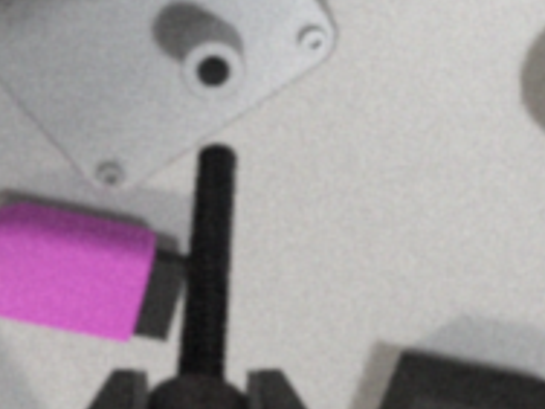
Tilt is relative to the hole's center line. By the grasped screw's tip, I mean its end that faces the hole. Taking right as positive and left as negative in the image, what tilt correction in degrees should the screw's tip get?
-5°
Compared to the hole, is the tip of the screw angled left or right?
Right.
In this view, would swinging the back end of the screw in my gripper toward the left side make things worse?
Yes
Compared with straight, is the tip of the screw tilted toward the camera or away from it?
The tip is tilted 18° toward the camera.
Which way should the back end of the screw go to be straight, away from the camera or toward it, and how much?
Toward the camera, 18 degrees.
